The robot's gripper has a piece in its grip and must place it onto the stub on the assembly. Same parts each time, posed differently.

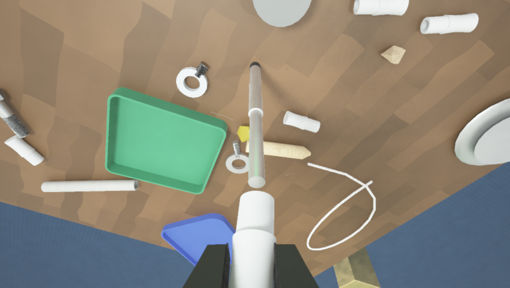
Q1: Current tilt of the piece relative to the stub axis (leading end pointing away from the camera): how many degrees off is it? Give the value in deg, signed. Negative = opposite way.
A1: -7
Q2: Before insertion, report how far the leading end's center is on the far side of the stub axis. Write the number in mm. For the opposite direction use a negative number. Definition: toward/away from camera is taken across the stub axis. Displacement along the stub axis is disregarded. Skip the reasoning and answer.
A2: -13
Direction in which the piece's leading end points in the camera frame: [0.07, -0.70, 0.71]

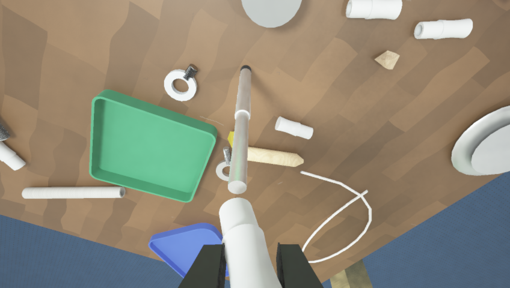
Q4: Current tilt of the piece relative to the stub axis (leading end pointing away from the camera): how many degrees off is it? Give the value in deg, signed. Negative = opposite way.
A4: 11
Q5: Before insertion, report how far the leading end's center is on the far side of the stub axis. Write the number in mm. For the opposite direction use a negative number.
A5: 0
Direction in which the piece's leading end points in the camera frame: [-0.24, -0.43, 0.87]

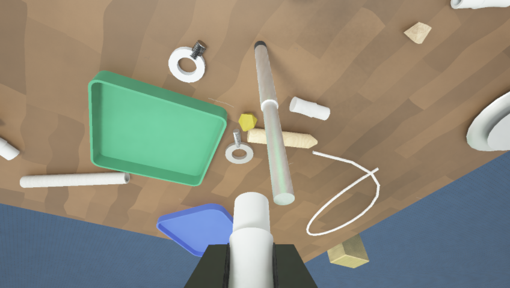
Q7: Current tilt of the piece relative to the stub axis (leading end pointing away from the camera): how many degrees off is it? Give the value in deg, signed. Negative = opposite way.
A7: 4
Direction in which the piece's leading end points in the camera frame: [0.00, -0.64, 0.77]

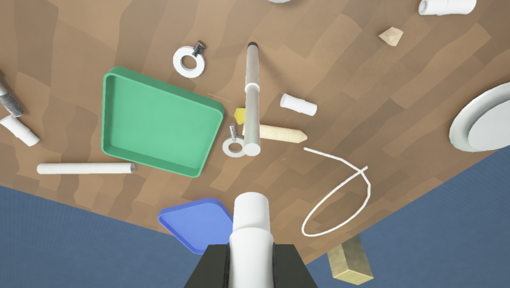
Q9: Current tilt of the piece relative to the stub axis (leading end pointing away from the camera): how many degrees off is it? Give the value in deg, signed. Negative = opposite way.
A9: 0
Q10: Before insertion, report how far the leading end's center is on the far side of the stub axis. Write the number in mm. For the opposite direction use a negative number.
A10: 0
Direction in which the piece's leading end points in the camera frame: [0.00, -0.64, 0.77]

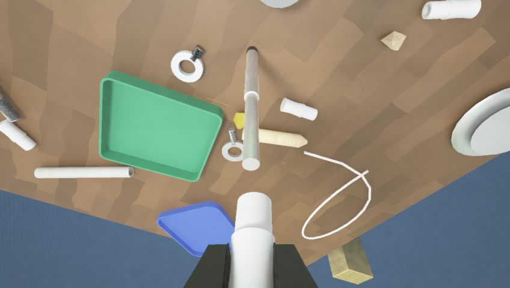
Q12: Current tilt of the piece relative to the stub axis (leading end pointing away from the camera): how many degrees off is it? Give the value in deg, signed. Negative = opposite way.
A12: 0
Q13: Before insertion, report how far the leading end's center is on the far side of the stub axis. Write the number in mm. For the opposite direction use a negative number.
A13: -4
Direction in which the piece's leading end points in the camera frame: [0.03, -0.64, 0.77]

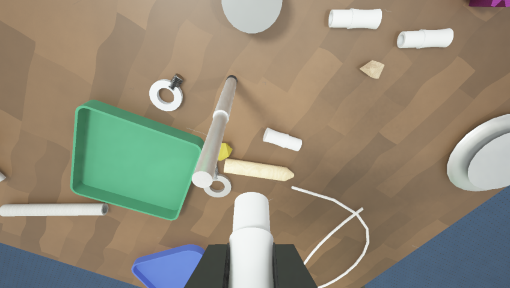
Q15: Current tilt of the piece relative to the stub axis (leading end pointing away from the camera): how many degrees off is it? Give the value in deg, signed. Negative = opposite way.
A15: -10
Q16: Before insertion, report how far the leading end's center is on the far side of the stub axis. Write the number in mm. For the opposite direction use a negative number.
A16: 2
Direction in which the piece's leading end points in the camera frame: [0.00, -0.64, 0.77]

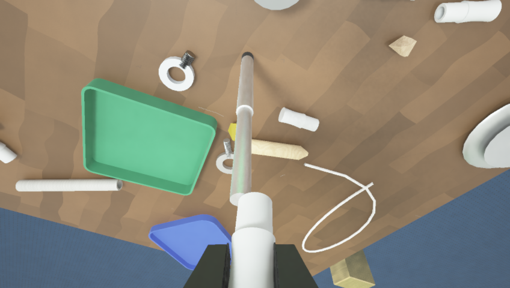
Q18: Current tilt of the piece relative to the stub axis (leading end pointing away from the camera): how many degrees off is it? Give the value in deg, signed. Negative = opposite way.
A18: 0
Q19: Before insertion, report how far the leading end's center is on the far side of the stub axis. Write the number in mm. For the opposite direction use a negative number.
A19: 1
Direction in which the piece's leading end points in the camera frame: [0.04, -0.63, 0.77]

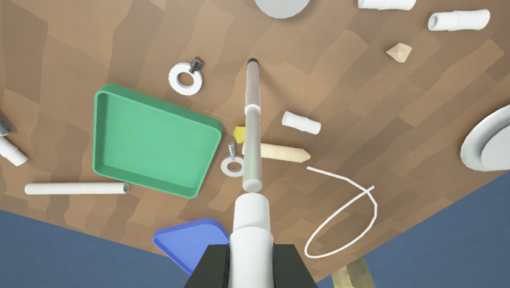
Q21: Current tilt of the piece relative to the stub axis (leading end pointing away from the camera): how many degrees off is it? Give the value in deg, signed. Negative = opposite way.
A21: 0
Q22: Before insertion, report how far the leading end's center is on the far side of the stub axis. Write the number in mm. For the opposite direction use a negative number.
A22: 0
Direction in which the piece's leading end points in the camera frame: [0.00, -0.60, 0.80]
